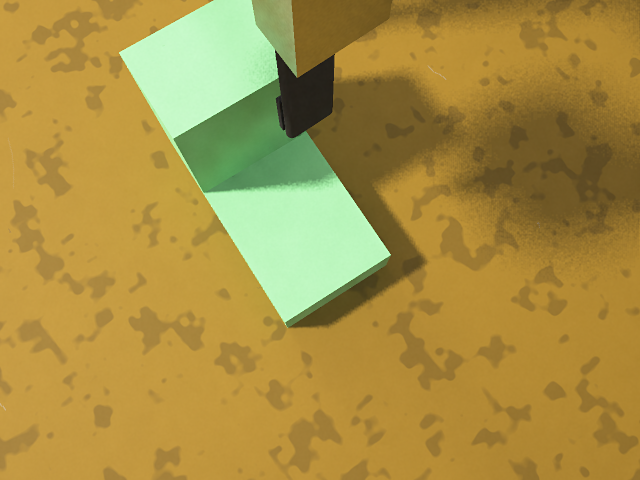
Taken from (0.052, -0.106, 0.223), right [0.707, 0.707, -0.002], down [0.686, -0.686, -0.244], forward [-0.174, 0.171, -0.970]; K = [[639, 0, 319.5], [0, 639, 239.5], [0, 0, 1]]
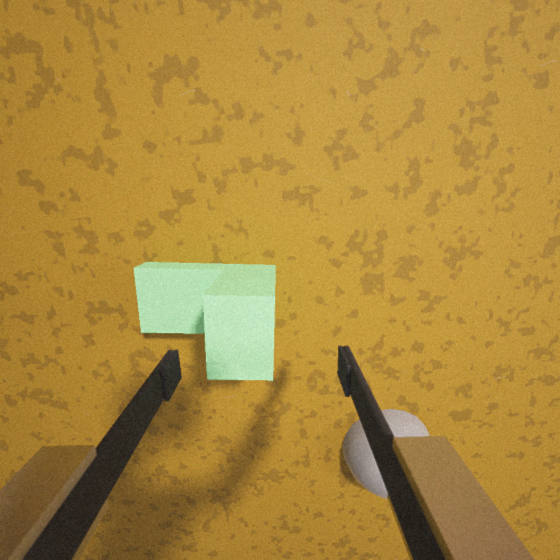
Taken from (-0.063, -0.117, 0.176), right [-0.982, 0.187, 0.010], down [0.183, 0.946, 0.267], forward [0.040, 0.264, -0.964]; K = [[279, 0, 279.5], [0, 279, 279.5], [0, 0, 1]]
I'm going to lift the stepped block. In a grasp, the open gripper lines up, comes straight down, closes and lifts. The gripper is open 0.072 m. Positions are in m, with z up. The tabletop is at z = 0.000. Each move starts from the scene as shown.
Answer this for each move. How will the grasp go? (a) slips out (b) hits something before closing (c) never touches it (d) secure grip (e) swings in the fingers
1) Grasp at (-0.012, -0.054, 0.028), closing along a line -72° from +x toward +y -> a
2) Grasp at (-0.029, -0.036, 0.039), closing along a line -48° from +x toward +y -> a
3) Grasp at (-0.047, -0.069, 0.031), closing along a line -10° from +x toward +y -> d
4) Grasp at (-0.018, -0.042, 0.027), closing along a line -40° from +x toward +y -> a
